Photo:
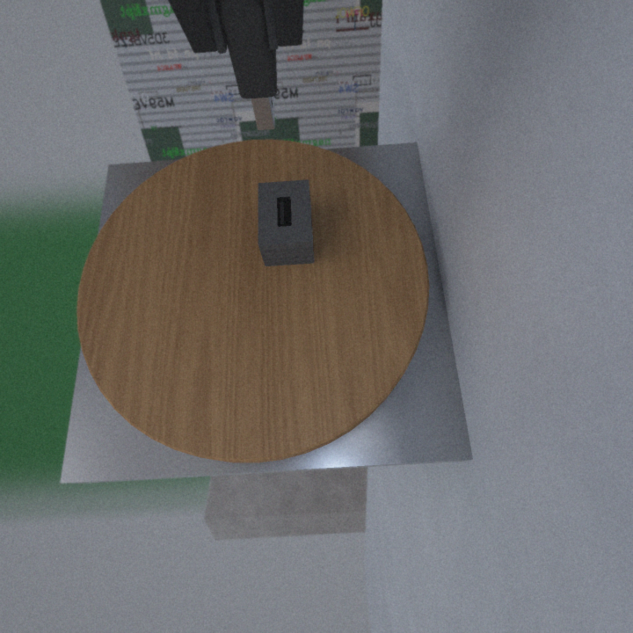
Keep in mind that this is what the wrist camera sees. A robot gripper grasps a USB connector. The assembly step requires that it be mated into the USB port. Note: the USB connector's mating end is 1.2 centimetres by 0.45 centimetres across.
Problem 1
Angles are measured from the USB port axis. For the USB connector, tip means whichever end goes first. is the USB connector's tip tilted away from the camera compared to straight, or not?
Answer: yes
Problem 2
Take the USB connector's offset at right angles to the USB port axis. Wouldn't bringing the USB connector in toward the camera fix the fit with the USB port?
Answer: Yes
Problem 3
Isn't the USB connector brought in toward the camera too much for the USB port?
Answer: No
